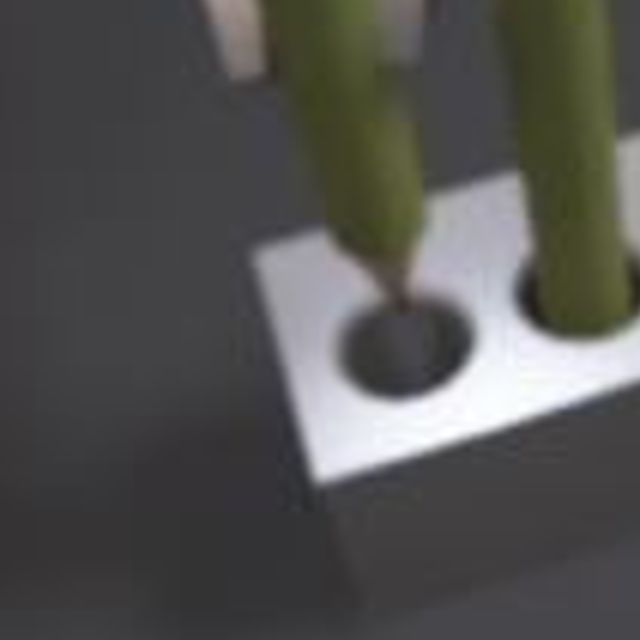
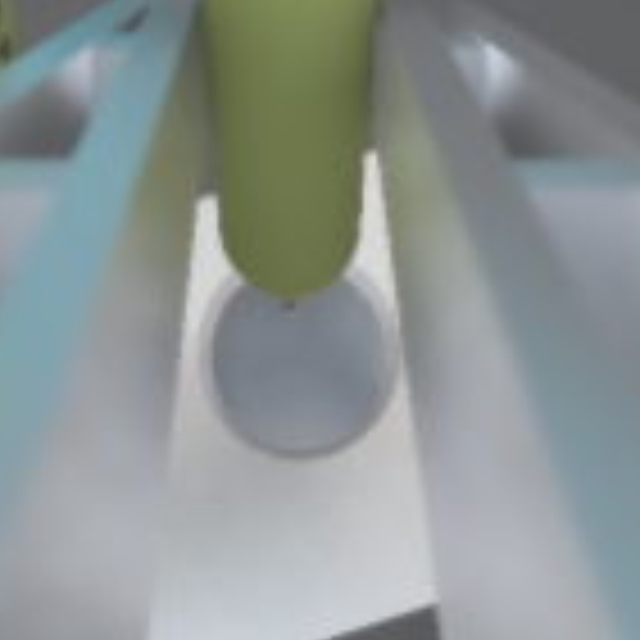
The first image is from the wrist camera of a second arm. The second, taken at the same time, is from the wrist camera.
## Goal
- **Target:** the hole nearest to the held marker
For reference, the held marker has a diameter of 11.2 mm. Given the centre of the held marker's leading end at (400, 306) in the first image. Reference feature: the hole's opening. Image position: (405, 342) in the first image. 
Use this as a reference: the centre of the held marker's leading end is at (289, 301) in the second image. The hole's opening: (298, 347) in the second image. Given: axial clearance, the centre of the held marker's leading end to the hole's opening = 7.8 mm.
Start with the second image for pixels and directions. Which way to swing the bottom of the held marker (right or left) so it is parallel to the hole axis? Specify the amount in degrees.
0°

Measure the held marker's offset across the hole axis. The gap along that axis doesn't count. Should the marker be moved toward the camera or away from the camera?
toward the camera

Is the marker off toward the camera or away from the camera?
away from the camera

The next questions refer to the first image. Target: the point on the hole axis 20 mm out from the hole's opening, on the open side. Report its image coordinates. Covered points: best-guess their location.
(376, 233)

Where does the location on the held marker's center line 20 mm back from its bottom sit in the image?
(369, 190)

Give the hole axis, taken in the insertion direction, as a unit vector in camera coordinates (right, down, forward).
[0.07, 0.62, 0.79]

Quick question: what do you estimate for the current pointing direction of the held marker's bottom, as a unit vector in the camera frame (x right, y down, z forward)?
[0.07, 0.61, 0.79]

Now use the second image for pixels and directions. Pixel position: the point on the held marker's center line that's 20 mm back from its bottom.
(289, 191)

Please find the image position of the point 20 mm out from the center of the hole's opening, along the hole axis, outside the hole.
(298, 248)

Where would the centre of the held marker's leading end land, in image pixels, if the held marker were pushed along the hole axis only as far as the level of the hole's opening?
(290, 337)

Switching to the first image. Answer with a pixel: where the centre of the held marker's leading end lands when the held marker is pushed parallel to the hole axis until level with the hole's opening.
(411, 347)
